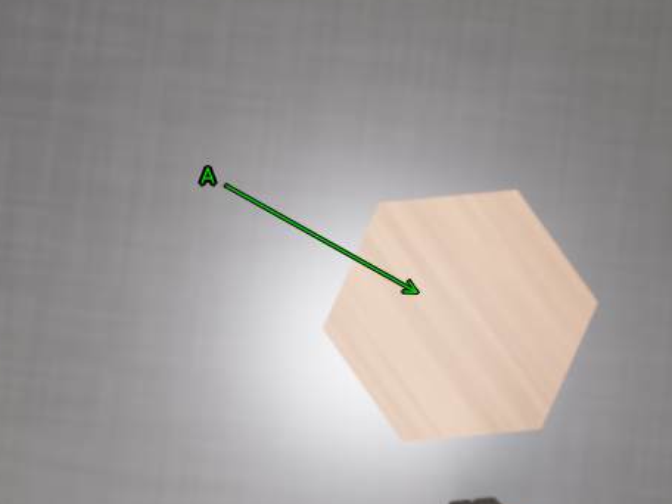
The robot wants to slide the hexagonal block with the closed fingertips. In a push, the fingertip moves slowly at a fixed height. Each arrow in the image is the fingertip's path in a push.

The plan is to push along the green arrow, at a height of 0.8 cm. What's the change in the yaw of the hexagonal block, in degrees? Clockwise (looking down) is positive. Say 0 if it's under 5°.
0
